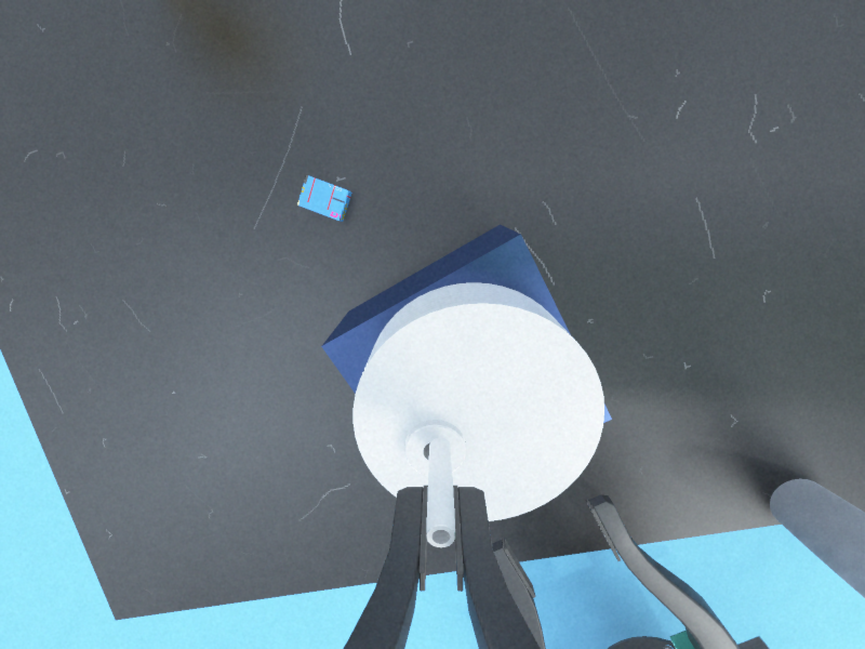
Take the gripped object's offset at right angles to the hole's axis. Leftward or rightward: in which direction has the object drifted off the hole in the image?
Rightward
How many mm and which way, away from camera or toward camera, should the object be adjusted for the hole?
1.9 mm away from the camera.
